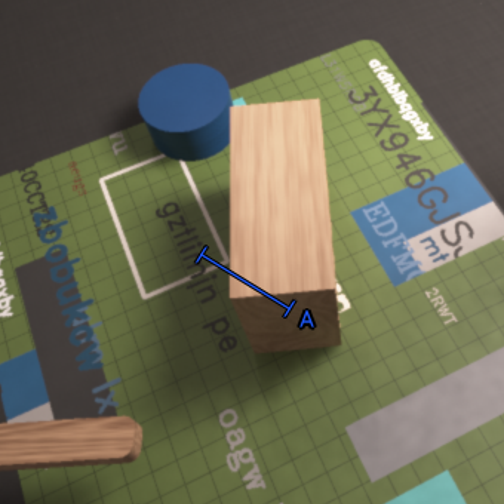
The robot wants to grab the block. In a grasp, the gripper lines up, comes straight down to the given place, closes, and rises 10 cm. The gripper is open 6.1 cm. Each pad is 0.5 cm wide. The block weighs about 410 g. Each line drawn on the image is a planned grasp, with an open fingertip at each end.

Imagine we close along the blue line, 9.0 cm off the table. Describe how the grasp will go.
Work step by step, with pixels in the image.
Open fingertips: (201, 254) and (289, 308)
Way in: clear.
Between the pads: nothing. They close 0.4 cm short of it.
Answer: The fingers miss it, and close on air.
